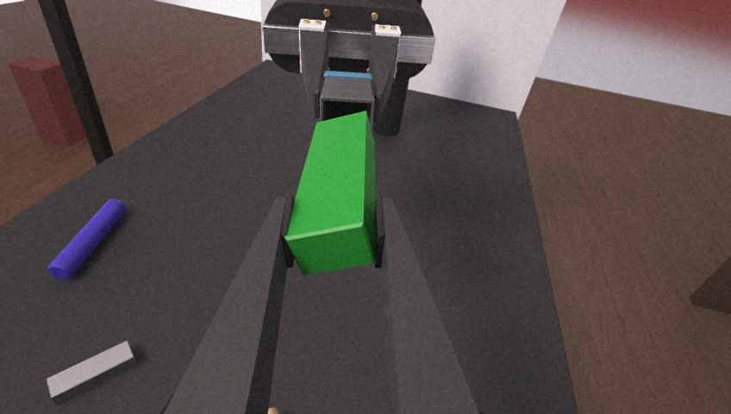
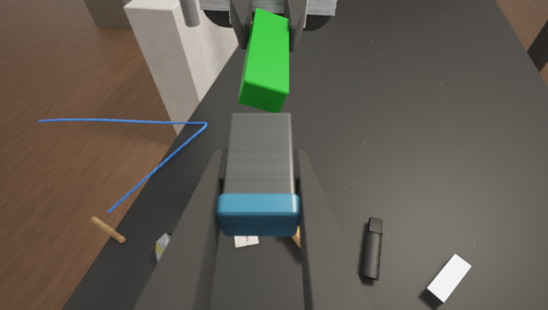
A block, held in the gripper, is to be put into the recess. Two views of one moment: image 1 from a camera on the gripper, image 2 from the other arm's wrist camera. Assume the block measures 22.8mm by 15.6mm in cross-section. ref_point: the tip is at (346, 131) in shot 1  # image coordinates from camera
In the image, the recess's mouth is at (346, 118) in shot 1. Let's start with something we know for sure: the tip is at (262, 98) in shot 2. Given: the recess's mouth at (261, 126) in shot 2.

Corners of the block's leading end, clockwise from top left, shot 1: (319, 123), (365, 112), (372, 140), (328, 150)
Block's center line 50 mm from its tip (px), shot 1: (338, 192)
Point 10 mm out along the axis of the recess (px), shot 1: (346, 125)
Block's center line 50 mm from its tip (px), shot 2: (267, 47)
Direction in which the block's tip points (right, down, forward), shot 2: [-0.04, 0.77, -0.63]
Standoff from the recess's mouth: 19.0 mm
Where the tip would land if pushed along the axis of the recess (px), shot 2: (261, 126)
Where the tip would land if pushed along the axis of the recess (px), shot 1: (346, 118)

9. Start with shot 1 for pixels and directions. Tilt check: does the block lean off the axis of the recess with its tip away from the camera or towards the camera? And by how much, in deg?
Towards, 4.1°

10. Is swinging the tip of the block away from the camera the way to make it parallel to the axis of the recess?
Yes

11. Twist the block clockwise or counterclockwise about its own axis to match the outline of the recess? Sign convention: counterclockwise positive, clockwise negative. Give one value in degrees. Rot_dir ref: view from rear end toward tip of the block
-18.3

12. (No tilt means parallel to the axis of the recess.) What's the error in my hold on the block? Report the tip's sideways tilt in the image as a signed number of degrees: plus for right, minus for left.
2.2°

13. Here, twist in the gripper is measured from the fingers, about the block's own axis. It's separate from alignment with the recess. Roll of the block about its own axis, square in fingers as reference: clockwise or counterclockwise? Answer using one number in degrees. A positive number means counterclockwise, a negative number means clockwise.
15.8
